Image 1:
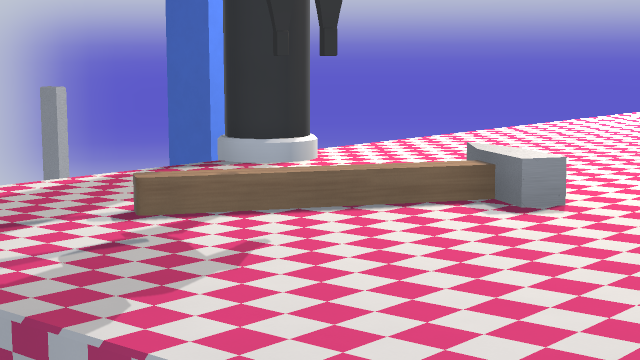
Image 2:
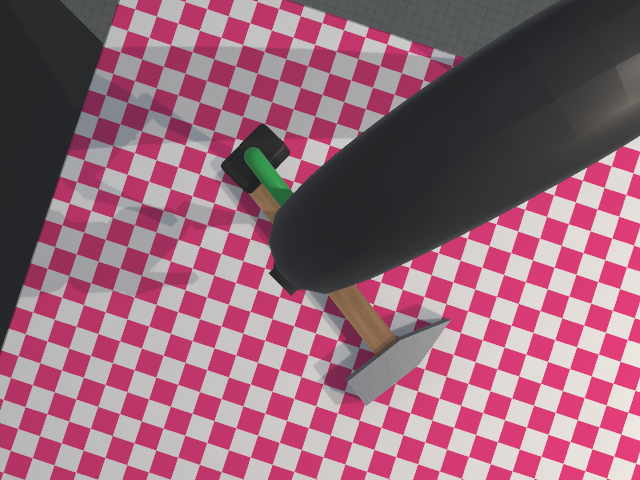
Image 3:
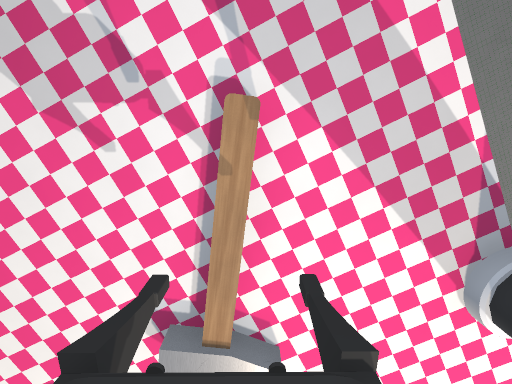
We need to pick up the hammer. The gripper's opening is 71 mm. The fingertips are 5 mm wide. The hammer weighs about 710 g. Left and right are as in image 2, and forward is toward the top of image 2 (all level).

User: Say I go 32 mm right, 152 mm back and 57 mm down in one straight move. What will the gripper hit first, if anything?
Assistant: Nothing
